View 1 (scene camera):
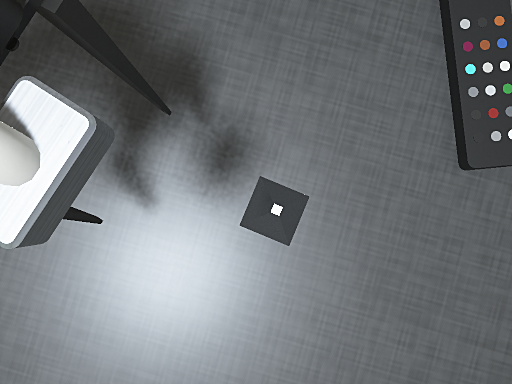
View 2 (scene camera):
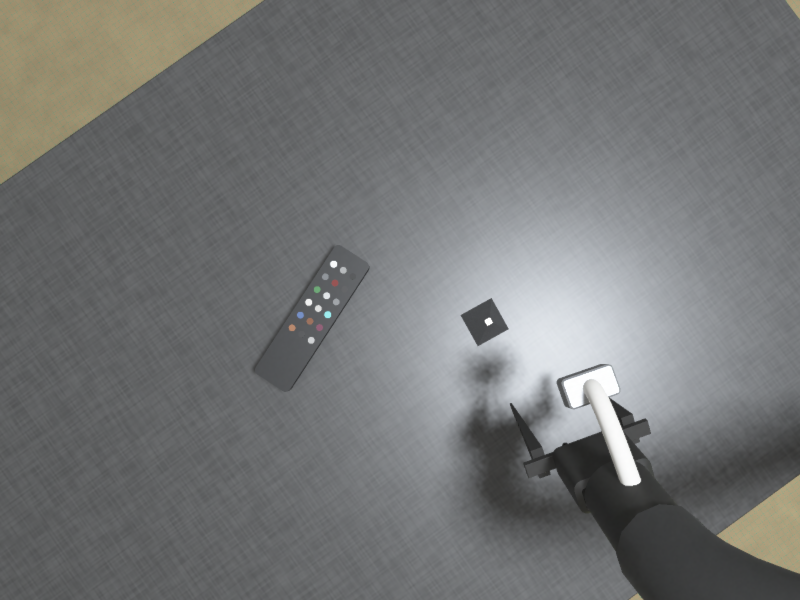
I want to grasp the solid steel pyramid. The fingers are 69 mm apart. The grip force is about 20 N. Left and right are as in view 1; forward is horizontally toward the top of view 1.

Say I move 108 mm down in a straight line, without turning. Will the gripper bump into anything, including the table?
Yes.
